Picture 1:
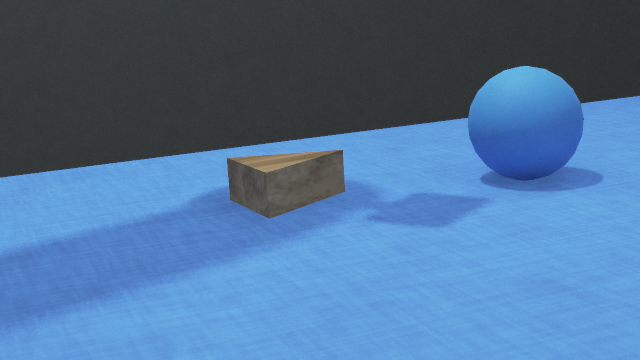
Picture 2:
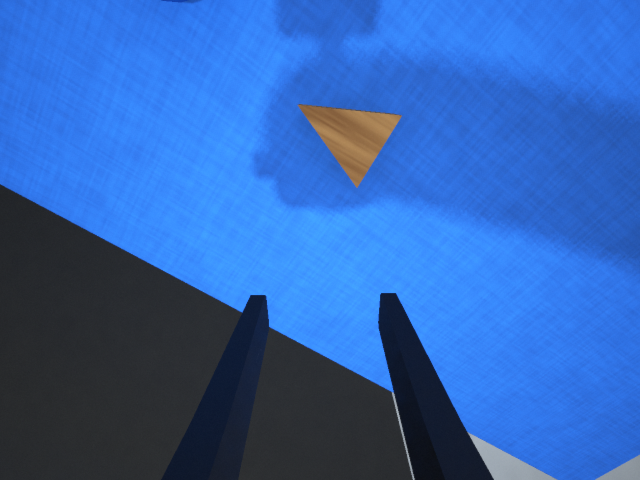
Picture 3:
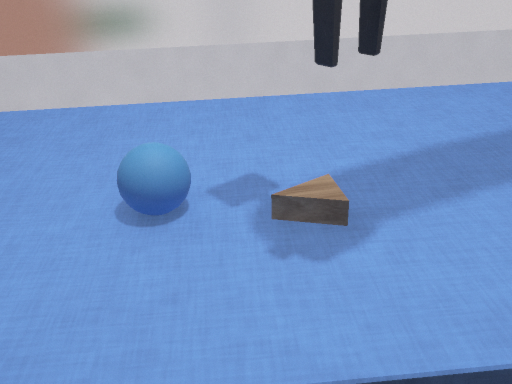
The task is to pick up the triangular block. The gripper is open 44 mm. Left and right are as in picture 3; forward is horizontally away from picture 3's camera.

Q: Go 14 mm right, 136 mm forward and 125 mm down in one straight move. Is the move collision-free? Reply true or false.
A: true
